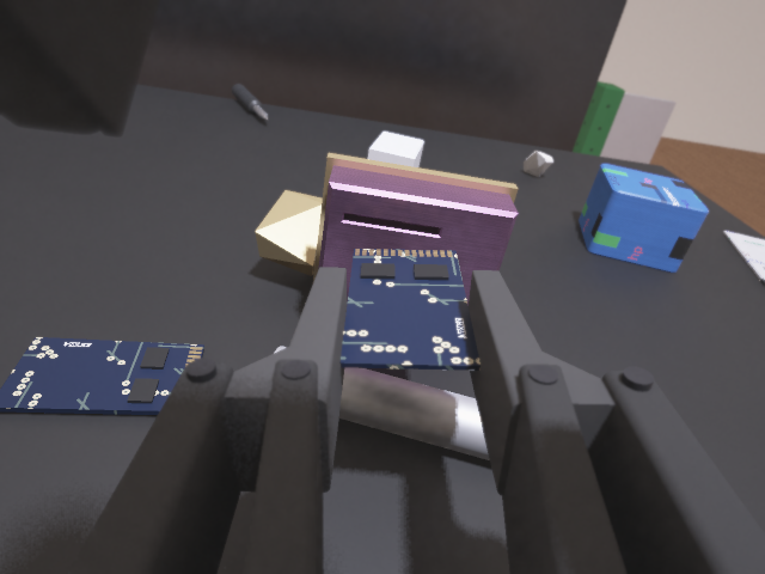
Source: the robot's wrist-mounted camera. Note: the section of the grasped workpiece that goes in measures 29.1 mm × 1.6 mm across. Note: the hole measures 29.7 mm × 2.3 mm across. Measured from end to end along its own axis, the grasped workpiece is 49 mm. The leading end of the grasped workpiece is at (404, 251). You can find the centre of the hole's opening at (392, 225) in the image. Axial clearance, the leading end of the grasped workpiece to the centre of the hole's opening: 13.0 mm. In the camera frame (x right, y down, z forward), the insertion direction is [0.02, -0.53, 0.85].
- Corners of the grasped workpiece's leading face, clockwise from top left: (354, 248), (455, 250), (455, 255), (354, 253)
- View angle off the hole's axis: 25 degrees
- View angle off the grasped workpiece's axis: 29 degrees
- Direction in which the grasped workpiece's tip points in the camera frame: [0.01, -0.54, 0.84]
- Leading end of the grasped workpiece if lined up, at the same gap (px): (392, 244)
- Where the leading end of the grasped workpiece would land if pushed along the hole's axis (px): (404, 231)
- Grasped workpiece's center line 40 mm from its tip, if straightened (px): (408, 336)
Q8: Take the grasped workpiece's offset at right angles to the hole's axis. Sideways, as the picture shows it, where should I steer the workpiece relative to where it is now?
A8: Further left
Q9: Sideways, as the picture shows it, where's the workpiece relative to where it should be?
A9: Too far right
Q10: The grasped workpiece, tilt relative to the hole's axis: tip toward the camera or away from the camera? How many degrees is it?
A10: Toward, 1 degree
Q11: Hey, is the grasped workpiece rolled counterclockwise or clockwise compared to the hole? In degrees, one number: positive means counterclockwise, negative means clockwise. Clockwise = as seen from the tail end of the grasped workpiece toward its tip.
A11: 9
